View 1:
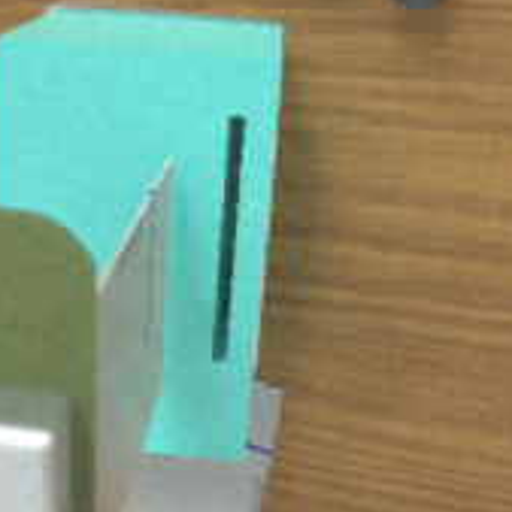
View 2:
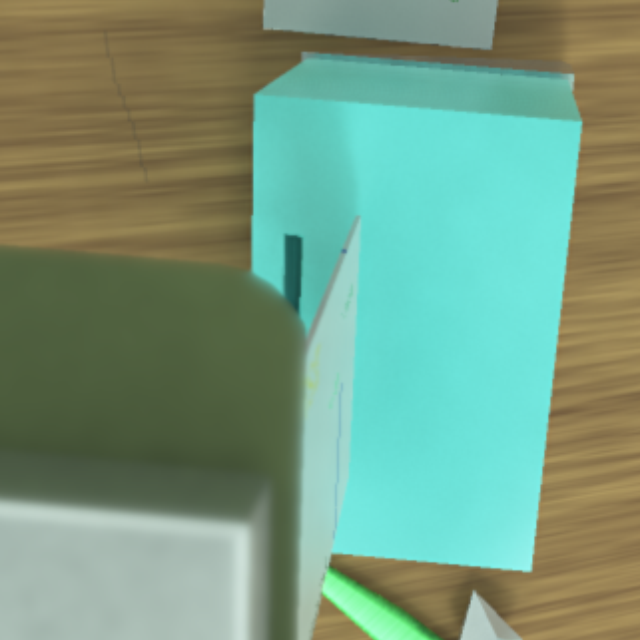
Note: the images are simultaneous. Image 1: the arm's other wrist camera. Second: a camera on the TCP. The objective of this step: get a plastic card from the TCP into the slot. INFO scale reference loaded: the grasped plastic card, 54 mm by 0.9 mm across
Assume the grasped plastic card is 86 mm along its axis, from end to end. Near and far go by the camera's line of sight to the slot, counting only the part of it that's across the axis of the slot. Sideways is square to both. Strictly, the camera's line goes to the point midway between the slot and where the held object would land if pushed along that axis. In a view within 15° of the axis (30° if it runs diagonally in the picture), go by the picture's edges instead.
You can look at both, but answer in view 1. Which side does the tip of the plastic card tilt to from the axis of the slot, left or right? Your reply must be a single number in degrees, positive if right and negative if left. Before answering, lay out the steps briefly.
Tip at (164, 280)
50 mm back along its center line: (116, 401)
If it were straight, that would be at (127, 399)
The difference has a component of 10.9 px left
At about 6.12 px/mm, that's 10.9 / 6.12 = 1.8 mm
Its back end leans asin(1.8 / 50) = 2° that way, so its tip points right
So: +2
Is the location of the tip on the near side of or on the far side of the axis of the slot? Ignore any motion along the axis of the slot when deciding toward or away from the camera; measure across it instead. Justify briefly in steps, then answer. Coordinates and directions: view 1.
View 1: tip at (164, 280), slot at (227, 246)
View 2: tip at (352, 350), slot at (290, 371)
Let g be the gap along the axis, d the offset away from view 1's camera, and s the offset to the right in view 1
s ≈ -11.3 mm
In view 1 it looks 9.2 mm out along the axis: 0.36 g + 0.93 d + 0.07 s = 9.2
In view 2 it looks -8.6 mm out along the axis: 0.46 g - 0.86 d + 0.2 s = -8.6
Solving: g = 3.7 mm, d = 9.3 mm
So: Far side
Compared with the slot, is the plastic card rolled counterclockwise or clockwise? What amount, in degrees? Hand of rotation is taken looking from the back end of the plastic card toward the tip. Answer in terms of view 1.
0 degrees
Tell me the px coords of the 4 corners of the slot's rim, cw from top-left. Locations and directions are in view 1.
(229, 116), (245, 118), (225, 363), (211, 362)
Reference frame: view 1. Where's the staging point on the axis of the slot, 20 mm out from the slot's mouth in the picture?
(221, 283)
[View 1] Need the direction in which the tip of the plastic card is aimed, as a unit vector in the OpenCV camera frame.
[0.09, -0.32, 0.94]
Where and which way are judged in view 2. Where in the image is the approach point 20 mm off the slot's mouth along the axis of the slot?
(266, 418)
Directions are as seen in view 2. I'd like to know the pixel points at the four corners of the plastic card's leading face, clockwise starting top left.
(355, 221), (360, 222), (349, 469), (344, 469)
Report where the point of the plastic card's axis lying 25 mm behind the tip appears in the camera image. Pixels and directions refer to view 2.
(335, 409)
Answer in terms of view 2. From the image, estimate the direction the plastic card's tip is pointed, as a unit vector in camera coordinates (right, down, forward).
[0.01, -0.30, 0.95]
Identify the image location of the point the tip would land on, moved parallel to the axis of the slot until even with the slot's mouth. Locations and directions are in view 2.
(355, 342)
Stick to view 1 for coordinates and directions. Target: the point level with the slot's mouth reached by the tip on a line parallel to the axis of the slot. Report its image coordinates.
(166, 273)
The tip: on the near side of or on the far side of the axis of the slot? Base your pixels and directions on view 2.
Near side
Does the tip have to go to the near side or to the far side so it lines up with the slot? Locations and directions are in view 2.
Far side
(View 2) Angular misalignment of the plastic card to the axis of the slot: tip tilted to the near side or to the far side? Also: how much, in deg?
1 degree to the far side
